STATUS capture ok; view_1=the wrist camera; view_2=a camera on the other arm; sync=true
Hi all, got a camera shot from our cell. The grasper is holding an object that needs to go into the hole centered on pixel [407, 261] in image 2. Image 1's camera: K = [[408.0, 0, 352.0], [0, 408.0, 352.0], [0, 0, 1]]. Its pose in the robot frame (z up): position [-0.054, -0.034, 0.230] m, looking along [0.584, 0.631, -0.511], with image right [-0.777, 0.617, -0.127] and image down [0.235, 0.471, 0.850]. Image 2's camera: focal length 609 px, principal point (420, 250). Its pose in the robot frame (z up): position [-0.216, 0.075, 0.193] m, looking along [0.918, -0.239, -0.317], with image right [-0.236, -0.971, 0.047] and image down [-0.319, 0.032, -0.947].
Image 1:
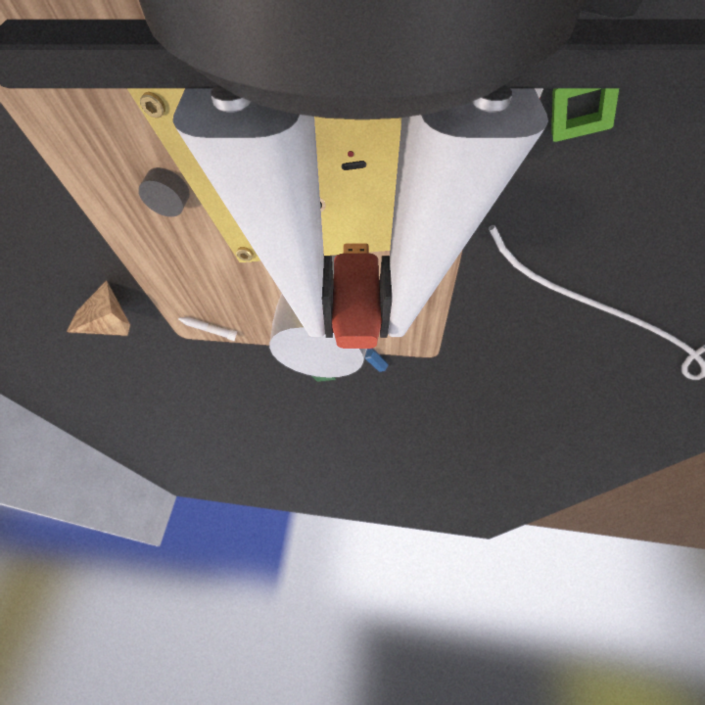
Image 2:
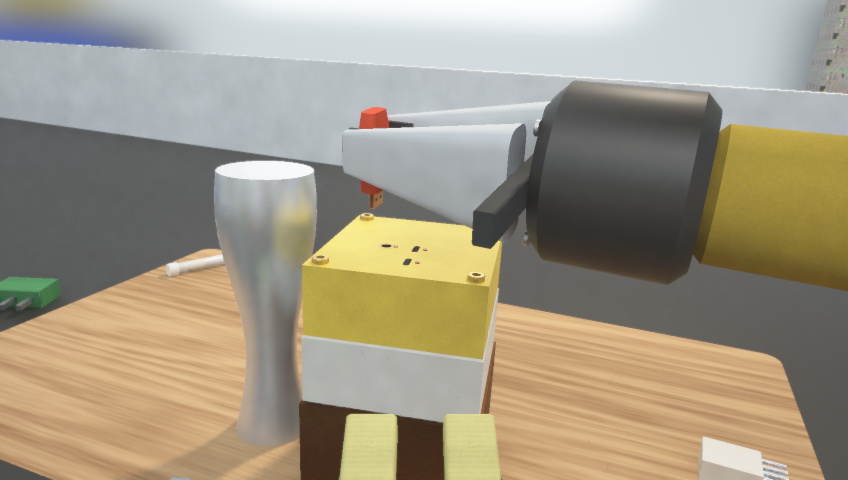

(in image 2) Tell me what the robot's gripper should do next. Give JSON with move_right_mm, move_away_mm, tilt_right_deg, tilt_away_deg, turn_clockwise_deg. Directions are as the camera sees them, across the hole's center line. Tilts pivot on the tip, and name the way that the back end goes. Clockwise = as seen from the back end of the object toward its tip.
{"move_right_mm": 13.3, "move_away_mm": -2.7, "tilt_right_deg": 2, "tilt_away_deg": 7, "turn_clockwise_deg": -13}
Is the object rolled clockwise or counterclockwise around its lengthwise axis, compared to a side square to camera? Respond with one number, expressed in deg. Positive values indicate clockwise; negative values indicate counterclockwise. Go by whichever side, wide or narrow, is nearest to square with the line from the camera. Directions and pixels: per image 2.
+29
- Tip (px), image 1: (356, 245)
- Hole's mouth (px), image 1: (353, 165)
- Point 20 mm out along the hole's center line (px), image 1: (345, 206)
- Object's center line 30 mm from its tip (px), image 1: (356, 320)
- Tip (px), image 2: (375, 205)
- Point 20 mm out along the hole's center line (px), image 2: (409, 213)
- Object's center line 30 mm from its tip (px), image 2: (374, 130)
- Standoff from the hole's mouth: 22.2 mm
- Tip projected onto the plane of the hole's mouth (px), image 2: (374, 258)
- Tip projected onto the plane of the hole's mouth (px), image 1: (363, 200)
